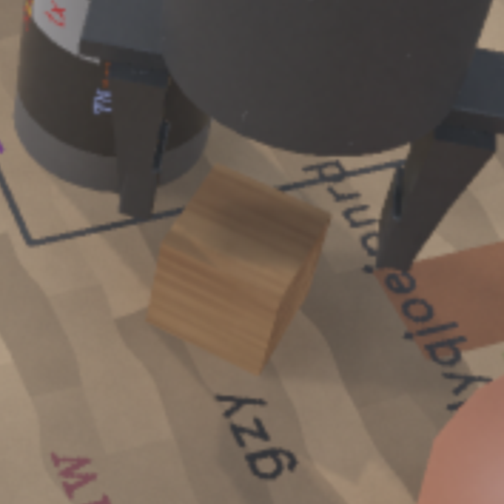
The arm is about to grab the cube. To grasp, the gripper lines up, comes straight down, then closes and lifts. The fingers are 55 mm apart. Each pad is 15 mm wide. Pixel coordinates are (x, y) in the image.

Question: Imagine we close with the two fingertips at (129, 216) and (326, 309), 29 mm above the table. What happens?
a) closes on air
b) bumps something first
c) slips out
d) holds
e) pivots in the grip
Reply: d
